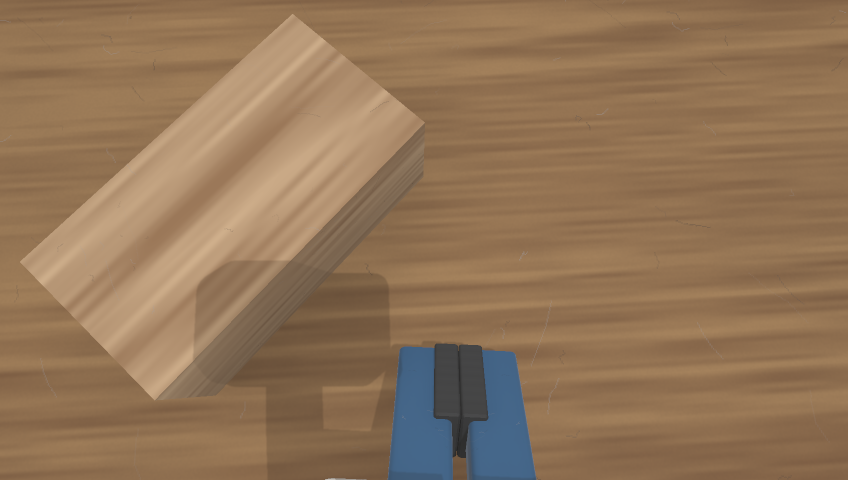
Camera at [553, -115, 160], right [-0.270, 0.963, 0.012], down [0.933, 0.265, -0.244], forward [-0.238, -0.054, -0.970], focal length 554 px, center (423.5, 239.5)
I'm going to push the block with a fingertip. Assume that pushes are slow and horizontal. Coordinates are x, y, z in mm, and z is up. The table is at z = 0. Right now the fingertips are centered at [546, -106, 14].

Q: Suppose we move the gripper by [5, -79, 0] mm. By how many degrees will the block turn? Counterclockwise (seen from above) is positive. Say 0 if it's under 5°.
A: -37

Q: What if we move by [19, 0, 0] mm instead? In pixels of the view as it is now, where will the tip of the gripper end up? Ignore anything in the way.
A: [437, 438]

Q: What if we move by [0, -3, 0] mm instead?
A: [446, 361]

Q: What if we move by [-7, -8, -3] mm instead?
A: [434, 329]
